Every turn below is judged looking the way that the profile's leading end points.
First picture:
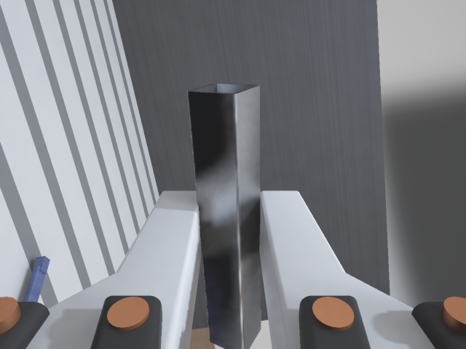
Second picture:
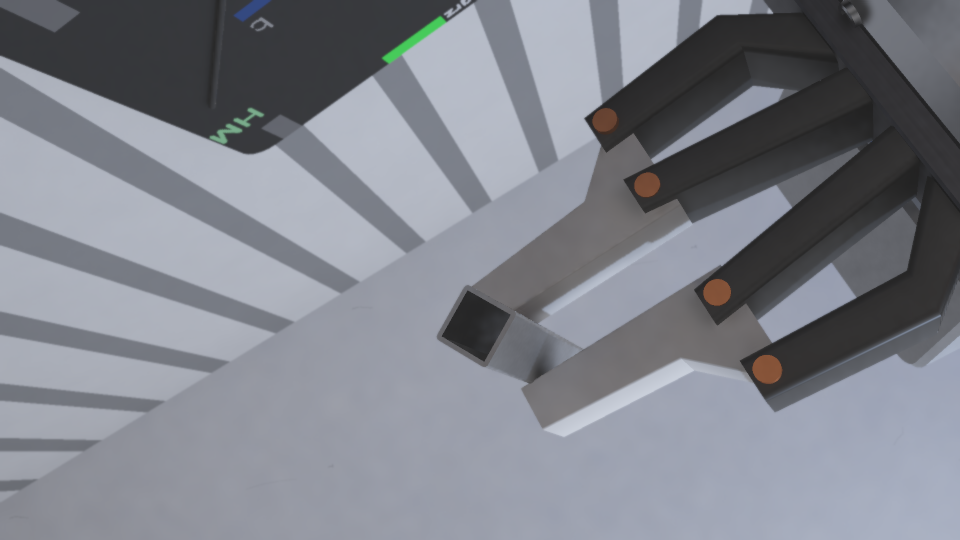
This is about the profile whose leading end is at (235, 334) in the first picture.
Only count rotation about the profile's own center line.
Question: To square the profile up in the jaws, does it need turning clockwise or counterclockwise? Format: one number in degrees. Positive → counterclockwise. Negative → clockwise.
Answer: 29
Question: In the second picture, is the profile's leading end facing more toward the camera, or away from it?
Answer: toward
